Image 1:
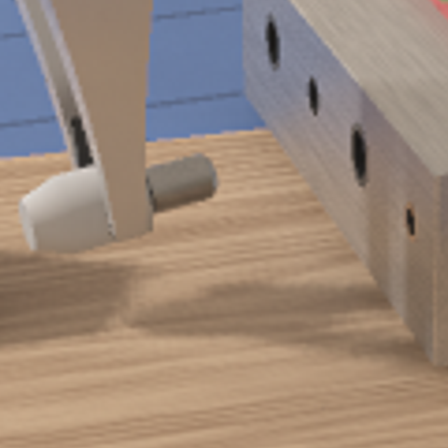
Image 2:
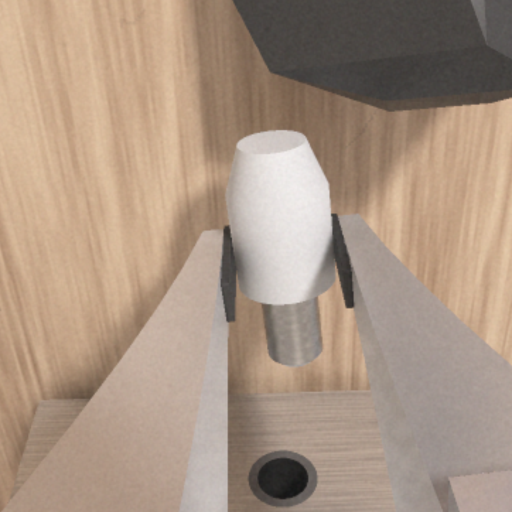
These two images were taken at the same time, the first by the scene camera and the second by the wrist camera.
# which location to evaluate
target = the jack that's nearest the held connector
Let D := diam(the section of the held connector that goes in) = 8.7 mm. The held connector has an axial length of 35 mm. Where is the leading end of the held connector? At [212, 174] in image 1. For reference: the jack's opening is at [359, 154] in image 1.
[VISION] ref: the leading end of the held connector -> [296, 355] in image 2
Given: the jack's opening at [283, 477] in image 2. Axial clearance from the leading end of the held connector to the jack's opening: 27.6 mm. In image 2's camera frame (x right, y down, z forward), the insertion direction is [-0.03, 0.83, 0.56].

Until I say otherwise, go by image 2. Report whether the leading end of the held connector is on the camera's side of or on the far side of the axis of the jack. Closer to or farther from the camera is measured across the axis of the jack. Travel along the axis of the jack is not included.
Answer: Far side
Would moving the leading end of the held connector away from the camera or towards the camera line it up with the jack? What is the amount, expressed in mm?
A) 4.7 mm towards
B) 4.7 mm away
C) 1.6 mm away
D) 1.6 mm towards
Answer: D
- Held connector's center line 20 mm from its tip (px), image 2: [283, 242]
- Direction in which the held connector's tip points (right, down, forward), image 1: [0.91, -0.24, 0.34]
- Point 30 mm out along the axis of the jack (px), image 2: [286, 350]
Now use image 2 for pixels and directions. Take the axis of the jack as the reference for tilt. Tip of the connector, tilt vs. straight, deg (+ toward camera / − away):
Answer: 6.7°
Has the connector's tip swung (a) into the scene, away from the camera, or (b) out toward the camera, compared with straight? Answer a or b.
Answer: b
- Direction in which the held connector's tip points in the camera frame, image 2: [0.09, 0.88, 0.46]
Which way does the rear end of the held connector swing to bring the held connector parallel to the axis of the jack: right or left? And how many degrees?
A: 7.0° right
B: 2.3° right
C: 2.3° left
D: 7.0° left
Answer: A
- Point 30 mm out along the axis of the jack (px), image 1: [201, 171]
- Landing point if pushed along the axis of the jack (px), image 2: [292, 471]
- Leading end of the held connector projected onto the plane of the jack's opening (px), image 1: [356, 158]
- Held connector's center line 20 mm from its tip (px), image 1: [108, 202]
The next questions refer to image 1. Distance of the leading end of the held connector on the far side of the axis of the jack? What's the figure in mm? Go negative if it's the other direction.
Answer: +2.2
